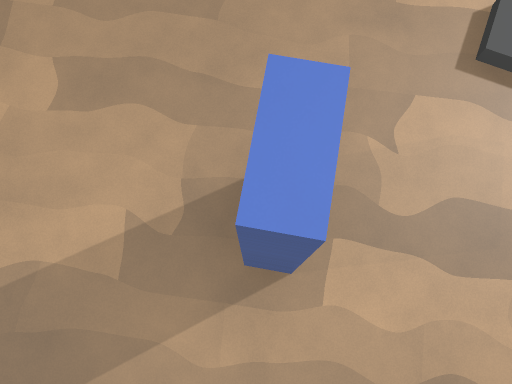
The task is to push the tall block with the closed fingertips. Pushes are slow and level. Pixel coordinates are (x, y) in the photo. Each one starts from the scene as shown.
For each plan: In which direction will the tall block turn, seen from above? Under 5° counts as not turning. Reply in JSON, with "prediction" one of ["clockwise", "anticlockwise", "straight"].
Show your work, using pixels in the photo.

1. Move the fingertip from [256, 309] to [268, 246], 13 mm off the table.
Center of mass: [282, 193]
Looking along the push, its line passes 1 mm left of the center of mass.
That leaves almost no lever to turn it.
Answer: {"prediction": "straight"}

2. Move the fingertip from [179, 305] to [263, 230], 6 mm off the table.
Center of mass: [282, 193]
The line of the push goes through the center of mass.
The fingertip meets that side 53° from head-on, so it slides along it, and the force ends up right of the center of mass.
That turns it counterclockwise.
Answer: {"prediction": "anticlockwise"}
